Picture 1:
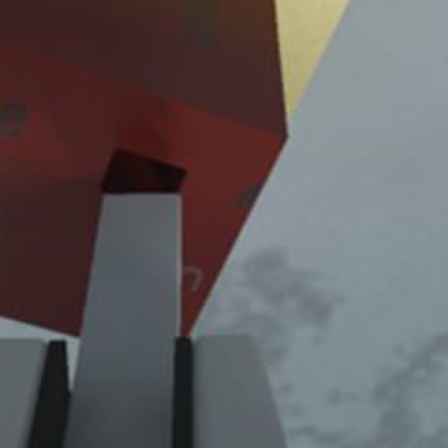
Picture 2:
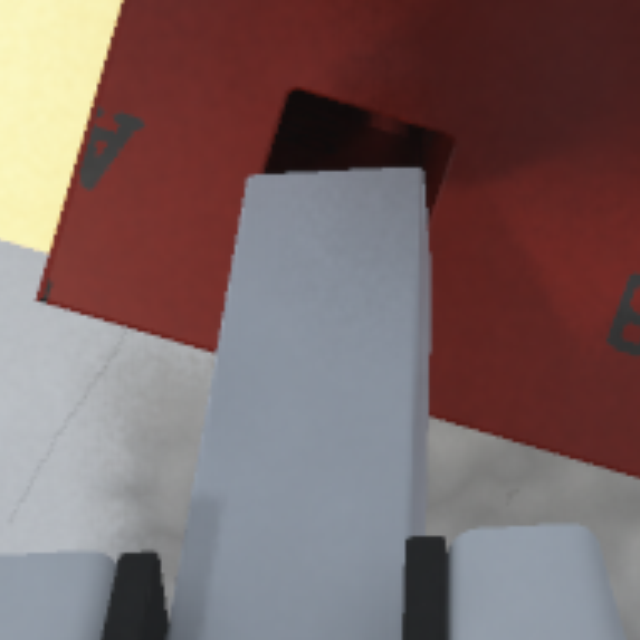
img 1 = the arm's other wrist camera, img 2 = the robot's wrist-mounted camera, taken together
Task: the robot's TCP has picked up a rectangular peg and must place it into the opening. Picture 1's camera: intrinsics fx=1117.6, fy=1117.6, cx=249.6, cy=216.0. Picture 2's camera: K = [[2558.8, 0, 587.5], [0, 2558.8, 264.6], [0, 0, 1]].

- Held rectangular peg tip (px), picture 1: (143, 218)
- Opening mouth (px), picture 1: (142, 181)
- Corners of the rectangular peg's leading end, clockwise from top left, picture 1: (103, 193), (180, 192), (181, 242), (106, 243)
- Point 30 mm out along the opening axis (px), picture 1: (125, 366)
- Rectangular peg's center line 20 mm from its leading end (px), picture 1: (134, 316)
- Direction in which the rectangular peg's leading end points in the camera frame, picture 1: [-0.04, -0.45, 0.89]
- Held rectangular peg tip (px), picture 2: (340, 226)
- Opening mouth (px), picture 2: (354, 173)
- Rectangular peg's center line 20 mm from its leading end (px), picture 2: (319, 445)
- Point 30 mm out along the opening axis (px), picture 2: (331, 373)
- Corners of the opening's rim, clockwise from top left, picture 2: (290, 87), (456, 138), (417, 257), (252, 207)
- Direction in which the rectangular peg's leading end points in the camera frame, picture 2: [-0.04, -0.45, 0.89]
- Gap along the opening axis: 7.7 mm
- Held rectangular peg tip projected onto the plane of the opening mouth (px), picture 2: (345, 184)
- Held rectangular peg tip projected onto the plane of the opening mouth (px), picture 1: (146, 177)

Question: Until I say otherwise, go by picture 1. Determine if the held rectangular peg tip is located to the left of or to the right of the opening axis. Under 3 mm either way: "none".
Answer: none

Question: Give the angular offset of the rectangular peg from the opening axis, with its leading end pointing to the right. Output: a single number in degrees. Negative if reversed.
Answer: 0

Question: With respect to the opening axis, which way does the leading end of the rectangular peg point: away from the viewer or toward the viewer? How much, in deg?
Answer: 10 degrees away

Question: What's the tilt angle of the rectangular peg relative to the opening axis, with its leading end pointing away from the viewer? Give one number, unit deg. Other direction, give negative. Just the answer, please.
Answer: +10

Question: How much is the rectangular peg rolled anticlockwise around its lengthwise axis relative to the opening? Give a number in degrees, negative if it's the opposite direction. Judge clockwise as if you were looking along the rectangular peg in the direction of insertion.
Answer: +21

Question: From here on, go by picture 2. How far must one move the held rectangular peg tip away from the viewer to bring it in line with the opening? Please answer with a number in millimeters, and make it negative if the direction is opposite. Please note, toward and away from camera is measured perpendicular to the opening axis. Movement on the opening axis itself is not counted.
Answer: -0.6

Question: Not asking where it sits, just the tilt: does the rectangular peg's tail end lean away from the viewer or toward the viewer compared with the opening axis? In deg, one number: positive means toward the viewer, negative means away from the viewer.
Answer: -10
